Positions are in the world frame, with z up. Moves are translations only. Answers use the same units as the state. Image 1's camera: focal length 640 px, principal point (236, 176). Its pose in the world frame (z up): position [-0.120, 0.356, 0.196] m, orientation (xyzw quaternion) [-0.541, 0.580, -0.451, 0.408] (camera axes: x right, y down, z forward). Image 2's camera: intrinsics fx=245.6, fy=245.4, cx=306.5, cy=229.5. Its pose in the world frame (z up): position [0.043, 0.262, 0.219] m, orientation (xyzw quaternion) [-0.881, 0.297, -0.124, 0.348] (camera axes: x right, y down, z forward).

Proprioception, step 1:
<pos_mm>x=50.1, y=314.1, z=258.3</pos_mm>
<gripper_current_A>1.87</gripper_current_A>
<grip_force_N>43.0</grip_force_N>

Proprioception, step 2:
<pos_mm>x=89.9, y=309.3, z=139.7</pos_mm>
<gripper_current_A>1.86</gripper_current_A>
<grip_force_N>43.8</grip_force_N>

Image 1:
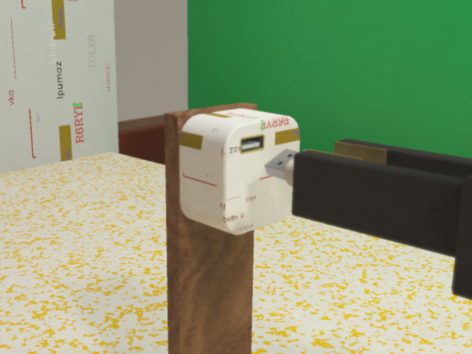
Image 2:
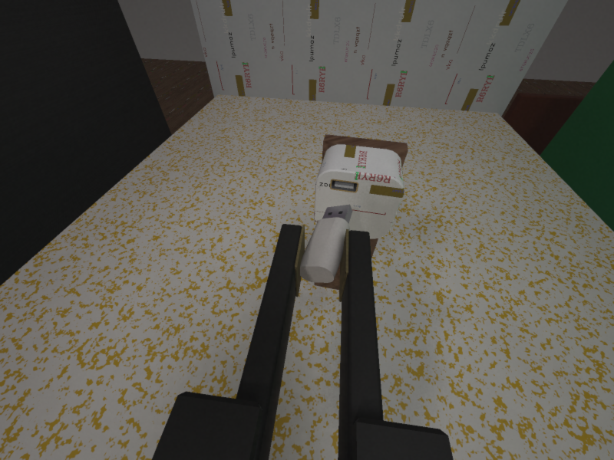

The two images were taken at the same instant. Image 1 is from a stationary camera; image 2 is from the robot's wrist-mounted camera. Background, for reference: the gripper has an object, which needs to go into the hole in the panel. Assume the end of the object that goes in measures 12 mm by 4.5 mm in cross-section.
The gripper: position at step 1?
x=50.1, y=314.1, z=258.3
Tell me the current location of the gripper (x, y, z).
x=89.9, y=309.3, z=139.7
